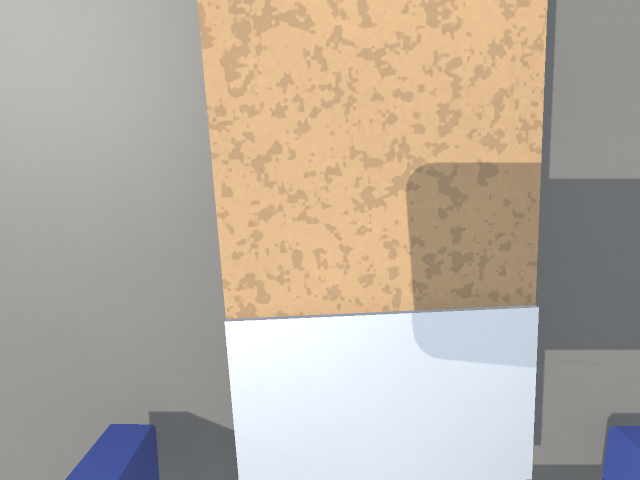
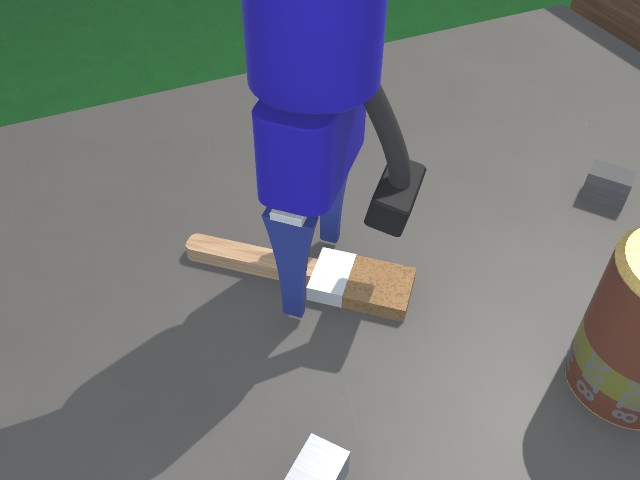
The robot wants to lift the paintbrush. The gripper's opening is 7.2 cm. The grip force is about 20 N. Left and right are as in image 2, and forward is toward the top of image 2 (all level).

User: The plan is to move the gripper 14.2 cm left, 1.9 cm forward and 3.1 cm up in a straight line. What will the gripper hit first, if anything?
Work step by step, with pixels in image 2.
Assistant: Path of the gripper's tip: (312, 274) to (116, 223)
Height above the table: 0.5 cm to 3.6 cm
Nothing is in the way.
Answer: Nothing
